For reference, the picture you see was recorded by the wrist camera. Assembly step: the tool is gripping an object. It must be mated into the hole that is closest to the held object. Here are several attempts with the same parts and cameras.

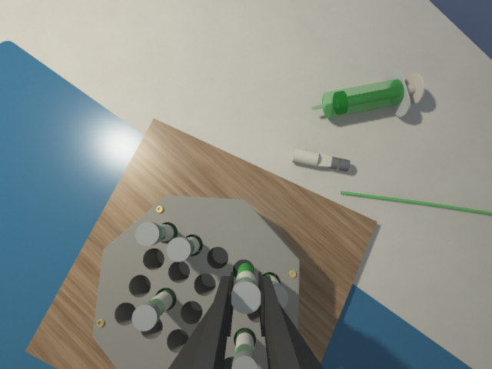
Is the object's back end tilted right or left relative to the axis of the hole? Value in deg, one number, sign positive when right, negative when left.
0
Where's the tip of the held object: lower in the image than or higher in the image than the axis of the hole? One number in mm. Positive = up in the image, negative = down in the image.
0
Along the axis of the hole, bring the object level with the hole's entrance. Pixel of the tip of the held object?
(245, 271)
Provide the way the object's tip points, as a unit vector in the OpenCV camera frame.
[0.00, 0.14, 0.99]

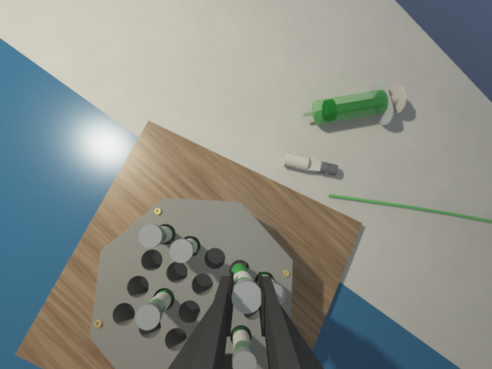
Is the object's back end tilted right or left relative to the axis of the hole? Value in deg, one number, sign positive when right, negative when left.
0
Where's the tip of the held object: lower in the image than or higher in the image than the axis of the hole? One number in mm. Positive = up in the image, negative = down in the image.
1
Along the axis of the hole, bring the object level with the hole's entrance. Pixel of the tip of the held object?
(238, 269)
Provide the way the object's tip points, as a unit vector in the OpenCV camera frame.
[-0.07, 0.15, 0.99]

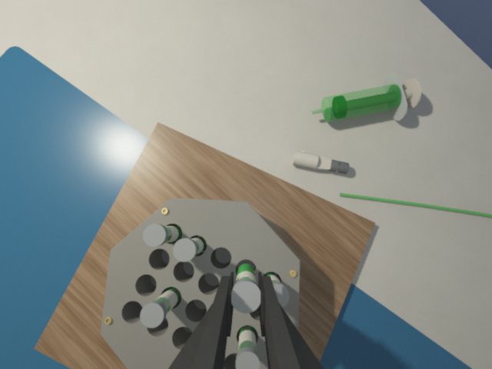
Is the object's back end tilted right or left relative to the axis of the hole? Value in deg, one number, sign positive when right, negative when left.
0
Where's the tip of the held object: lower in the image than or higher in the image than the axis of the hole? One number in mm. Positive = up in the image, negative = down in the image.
0
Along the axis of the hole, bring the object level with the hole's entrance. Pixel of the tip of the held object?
(246, 270)
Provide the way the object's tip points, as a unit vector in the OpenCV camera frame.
[0.00, 0.15, 0.99]

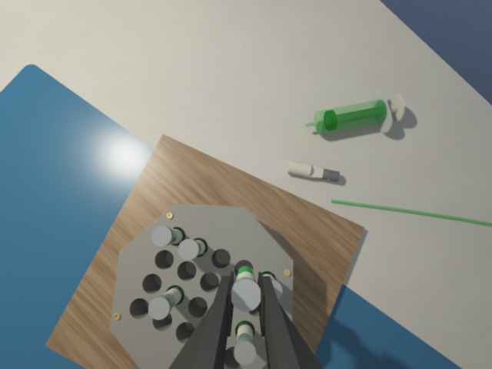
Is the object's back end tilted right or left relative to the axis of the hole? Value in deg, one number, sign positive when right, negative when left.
0
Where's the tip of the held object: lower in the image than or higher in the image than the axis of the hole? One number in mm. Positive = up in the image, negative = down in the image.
0
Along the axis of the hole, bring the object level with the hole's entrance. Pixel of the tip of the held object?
(245, 269)
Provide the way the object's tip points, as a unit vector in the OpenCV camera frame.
[0.00, 0.18, 0.98]

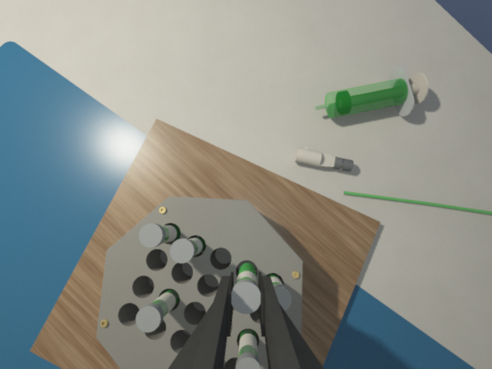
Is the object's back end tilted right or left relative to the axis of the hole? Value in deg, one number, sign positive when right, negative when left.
0
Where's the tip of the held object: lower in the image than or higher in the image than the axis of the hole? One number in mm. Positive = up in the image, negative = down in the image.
0
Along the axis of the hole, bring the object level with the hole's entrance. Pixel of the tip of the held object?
(247, 270)
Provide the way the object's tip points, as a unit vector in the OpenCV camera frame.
[0.02, 0.14, 0.99]

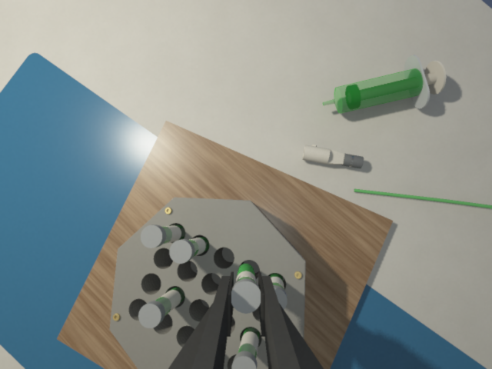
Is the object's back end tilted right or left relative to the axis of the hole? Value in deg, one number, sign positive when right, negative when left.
6
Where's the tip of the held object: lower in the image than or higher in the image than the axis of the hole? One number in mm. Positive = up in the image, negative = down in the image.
0
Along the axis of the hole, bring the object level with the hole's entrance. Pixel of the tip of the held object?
(246, 271)
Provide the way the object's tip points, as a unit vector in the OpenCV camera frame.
[0.00, 0.15, 0.99]

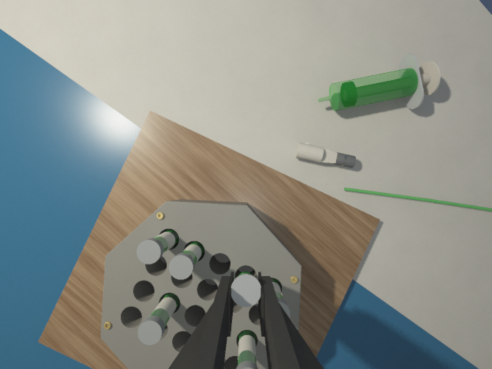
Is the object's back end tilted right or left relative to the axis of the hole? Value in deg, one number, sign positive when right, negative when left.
0
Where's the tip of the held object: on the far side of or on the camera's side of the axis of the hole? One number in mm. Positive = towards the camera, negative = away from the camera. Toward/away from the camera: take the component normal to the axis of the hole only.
-2
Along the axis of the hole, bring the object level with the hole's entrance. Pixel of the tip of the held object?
(245, 278)
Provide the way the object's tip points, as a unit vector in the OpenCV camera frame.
[0.00, 0.26, 0.97]

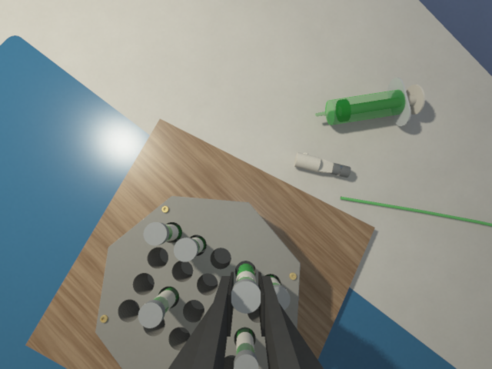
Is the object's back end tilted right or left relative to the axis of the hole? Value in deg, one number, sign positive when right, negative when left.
-1
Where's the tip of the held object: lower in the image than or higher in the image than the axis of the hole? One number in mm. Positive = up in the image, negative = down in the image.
1
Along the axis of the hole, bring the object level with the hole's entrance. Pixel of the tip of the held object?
(245, 270)
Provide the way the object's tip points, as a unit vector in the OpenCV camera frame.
[0.00, 0.15, 0.99]
